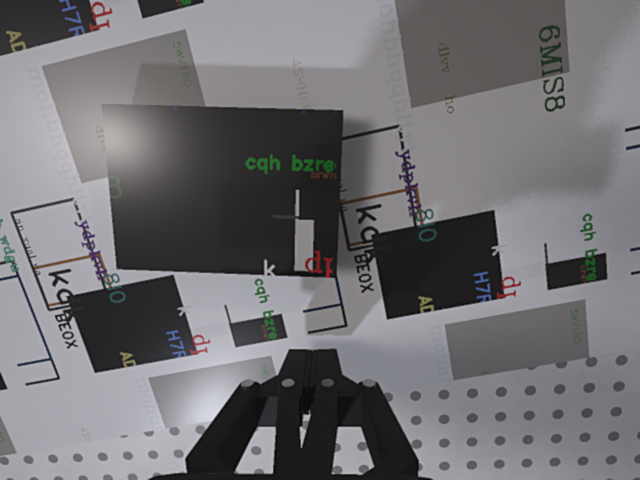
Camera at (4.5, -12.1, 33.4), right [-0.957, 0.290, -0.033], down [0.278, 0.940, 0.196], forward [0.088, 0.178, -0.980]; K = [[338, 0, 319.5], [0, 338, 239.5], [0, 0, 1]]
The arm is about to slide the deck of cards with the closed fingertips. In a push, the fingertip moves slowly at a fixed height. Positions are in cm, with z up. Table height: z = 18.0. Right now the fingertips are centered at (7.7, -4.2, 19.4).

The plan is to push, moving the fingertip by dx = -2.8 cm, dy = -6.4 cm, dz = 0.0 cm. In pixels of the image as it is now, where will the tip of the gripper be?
(331, 209)

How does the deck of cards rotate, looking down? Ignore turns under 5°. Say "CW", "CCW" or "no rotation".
CCW

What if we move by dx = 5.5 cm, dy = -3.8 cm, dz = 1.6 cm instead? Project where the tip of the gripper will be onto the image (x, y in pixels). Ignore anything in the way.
(154, 333)

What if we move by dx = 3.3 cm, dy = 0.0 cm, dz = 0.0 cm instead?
(245, 378)
